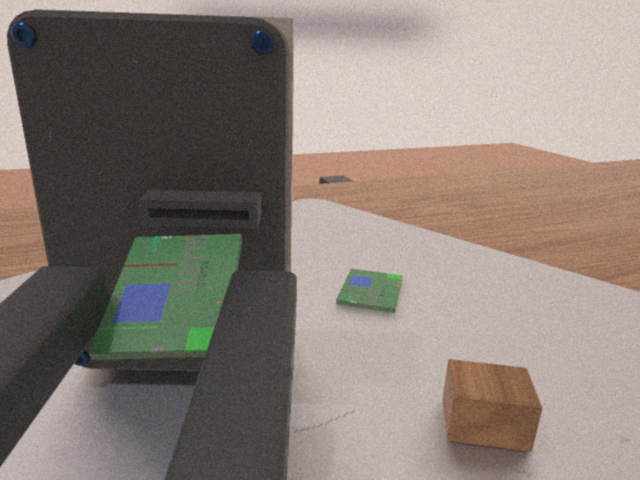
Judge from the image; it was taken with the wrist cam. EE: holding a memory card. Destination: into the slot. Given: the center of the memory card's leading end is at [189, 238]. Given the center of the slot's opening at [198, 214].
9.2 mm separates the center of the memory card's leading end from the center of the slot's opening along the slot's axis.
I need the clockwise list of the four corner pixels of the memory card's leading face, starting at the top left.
[135, 236], [241, 233], [242, 240], [138, 243]
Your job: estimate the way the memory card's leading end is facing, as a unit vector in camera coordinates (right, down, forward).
[-0.02, -0.66, 0.75]
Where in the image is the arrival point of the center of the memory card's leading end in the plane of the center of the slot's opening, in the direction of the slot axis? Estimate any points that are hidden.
[197, 225]
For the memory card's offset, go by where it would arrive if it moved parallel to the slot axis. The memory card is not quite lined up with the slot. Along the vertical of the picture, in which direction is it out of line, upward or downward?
Downward
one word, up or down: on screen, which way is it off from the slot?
down
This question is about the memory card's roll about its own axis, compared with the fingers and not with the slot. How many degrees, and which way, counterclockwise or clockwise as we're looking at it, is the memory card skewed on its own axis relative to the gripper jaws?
4 degrees counterclockwise
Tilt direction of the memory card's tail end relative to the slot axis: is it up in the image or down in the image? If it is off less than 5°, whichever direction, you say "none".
Down
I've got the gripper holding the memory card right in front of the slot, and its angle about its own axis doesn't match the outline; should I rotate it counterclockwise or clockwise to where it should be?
Rotate it 4° clockwise.
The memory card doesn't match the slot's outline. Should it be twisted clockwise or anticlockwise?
clockwise
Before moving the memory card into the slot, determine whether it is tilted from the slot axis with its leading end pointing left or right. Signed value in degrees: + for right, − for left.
0
